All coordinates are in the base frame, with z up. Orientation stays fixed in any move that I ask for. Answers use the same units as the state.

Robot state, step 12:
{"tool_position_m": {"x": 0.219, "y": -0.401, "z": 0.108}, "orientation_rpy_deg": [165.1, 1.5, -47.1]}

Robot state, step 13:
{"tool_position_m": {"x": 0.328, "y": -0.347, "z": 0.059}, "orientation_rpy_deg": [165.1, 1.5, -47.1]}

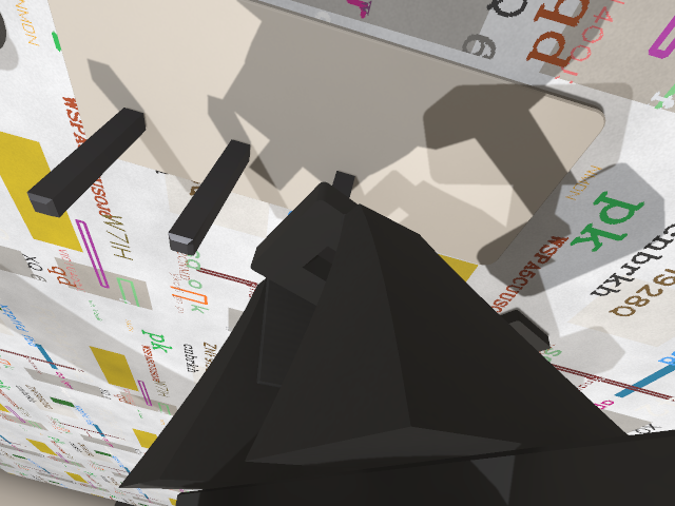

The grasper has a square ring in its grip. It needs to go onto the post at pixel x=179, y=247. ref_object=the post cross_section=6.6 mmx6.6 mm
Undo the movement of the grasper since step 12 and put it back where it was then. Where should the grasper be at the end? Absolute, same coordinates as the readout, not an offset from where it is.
{"x": 0.219, "y": -0.401, "z": 0.108}

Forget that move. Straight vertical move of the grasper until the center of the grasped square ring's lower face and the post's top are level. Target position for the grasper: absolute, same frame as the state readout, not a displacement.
{"x": 0.328, "y": -0.347, "z": 0.056}
